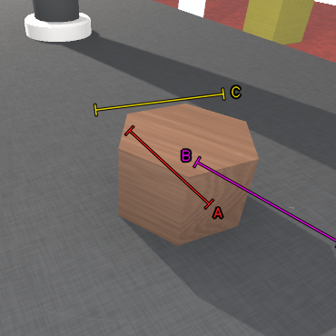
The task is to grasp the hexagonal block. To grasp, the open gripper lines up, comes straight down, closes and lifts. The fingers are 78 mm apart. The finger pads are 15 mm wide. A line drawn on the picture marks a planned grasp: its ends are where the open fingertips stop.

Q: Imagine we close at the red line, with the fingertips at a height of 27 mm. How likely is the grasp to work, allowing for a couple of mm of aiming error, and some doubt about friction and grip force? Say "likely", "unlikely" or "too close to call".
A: likely
